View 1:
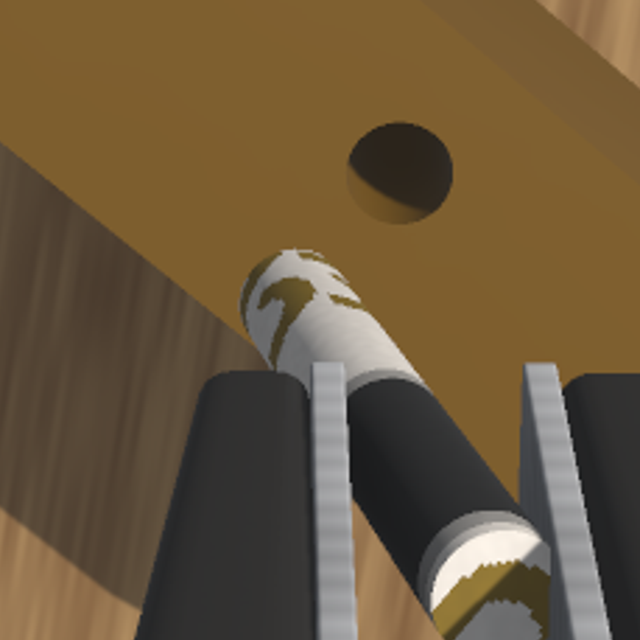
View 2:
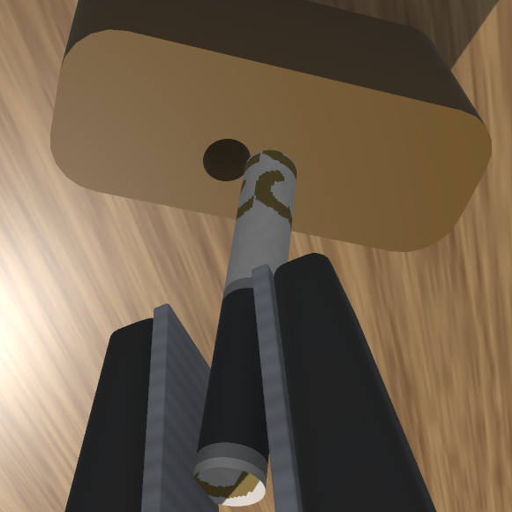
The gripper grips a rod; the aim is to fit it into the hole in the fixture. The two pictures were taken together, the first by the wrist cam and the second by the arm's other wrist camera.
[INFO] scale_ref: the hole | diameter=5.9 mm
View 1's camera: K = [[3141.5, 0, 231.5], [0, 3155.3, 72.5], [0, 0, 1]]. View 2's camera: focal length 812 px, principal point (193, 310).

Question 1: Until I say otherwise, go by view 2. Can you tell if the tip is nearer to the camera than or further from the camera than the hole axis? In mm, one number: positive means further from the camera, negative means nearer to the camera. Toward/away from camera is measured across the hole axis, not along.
-5
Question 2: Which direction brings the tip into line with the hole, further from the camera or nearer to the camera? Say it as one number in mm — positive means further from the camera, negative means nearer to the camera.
5
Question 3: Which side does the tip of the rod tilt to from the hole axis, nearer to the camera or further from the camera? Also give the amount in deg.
Nearer, 6°
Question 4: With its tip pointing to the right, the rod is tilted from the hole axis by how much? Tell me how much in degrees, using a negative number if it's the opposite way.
11
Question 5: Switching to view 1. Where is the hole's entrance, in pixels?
(399, 173)
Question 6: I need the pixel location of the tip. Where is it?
(292, 301)
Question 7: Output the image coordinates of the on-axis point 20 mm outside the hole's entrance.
(415, 306)
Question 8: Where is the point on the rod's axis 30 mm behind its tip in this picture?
(445, 518)
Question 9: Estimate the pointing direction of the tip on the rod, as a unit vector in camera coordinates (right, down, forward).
[-0.20, -0.23, 0.95]
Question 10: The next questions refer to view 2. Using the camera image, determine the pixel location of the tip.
(270, 171)
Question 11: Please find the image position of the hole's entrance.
(226, 160)
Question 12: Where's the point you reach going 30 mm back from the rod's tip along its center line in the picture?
(240, 398)
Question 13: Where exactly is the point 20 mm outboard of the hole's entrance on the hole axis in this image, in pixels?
(236, 257)
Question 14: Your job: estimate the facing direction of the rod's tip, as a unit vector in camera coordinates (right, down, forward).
[0.15, -0.73, 0.66]
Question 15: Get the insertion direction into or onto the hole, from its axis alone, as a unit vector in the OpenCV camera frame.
[-0.02, -0.64, 0.77]
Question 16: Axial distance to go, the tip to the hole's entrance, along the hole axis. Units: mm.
12 mm
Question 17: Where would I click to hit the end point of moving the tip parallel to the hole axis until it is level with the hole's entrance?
(261, 120)
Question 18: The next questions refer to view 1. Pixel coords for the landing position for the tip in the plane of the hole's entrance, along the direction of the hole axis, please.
(291, 224)
